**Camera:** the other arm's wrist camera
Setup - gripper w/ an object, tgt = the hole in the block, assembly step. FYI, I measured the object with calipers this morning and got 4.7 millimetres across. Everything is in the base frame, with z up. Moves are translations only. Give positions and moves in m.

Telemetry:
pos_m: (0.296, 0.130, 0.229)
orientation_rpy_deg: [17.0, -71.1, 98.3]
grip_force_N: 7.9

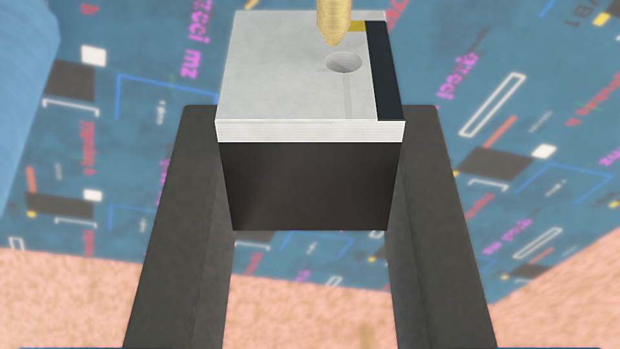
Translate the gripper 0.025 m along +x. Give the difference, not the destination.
(0.025, 0.000, 0.000)
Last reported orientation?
[17.0, -71.1, 98.3]
